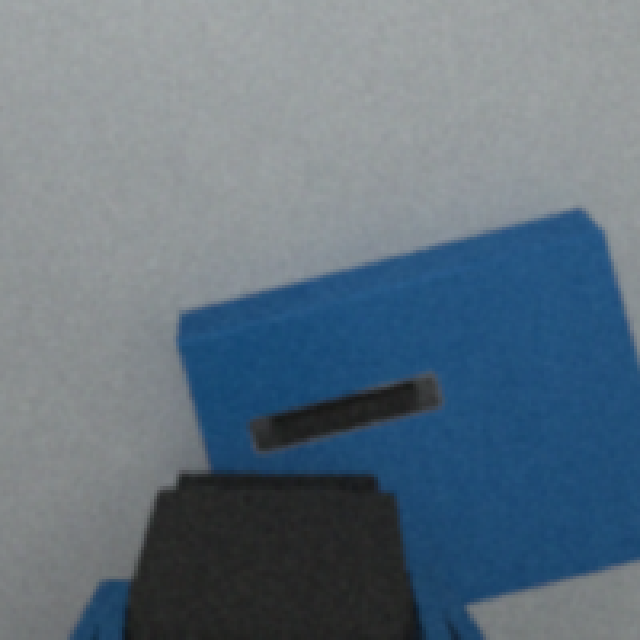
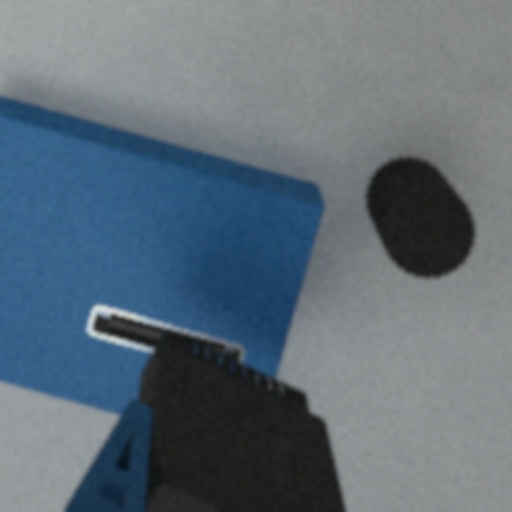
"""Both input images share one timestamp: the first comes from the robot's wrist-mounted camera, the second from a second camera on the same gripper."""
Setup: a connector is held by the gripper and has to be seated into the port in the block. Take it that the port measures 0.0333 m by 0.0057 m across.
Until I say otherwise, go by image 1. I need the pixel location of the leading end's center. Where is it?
(277, 488)
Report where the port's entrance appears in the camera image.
(345, 413)
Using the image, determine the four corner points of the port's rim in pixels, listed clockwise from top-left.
(249, 422), (433, 373), (442, 405), (257, 453)
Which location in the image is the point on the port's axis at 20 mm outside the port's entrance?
(361, 493)
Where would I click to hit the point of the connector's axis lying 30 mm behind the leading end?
(268, 631)
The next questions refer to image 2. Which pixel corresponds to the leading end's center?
(231, 370)
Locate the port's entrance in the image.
(166, 340)
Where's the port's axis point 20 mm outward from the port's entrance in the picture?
(159, 407)
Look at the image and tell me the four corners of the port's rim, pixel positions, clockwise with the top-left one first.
(96, 307), (243, 348), (236, 373), (89, 331)
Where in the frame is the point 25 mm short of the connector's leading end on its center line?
(241, 483)
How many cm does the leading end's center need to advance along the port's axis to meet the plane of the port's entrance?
0.91 cm
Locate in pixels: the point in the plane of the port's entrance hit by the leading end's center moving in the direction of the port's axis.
(230, 342)
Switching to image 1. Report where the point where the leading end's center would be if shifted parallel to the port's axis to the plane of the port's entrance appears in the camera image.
(275, 452)
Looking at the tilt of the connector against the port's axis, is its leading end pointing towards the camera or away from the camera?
Away
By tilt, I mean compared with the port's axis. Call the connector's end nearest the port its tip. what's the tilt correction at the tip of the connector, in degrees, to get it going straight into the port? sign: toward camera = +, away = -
+4°
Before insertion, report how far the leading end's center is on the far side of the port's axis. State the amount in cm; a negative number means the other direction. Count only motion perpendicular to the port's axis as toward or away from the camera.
+0.52
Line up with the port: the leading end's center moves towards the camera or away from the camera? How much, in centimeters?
Towards, 0.52 cm
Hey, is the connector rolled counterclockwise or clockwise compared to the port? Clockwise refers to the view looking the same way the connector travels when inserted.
Clockwise
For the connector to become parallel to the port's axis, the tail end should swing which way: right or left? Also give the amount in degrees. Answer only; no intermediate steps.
Right, 4 degrees
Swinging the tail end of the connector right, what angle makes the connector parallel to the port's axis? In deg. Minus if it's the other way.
+4
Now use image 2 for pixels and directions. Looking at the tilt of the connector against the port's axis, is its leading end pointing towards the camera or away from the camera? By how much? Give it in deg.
Towards, 6 degrees
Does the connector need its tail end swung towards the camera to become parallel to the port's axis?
Yes
